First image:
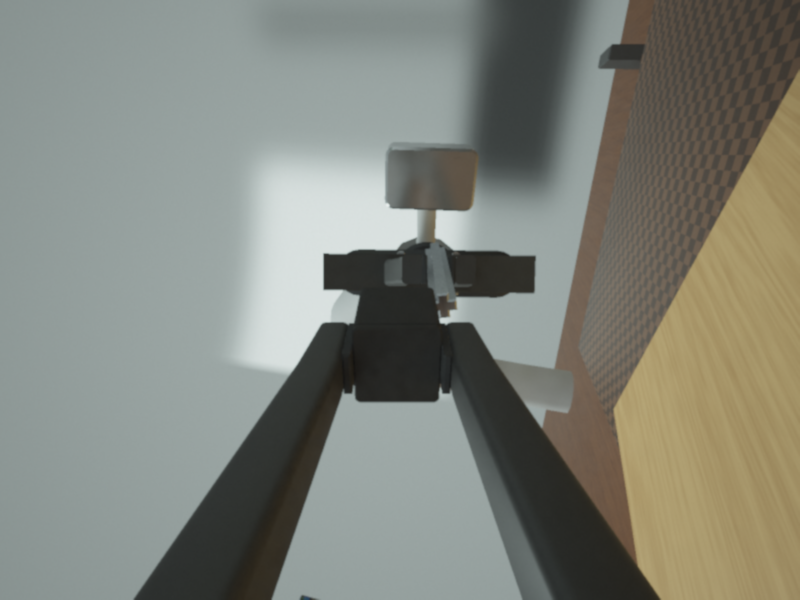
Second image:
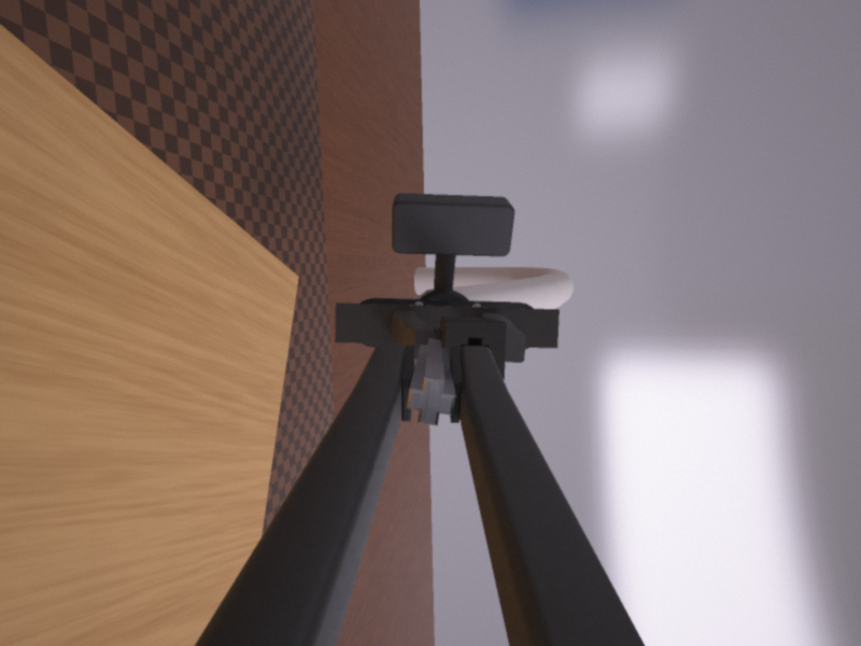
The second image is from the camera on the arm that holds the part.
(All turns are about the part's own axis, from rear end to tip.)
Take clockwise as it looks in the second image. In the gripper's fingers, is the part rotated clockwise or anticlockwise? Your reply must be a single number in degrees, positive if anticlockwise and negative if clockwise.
-7

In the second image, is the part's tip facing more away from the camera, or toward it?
Away

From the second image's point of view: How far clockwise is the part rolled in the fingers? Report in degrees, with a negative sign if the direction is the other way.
7

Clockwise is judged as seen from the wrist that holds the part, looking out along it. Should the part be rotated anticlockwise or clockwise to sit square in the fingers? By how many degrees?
Anticlockwise, 7°
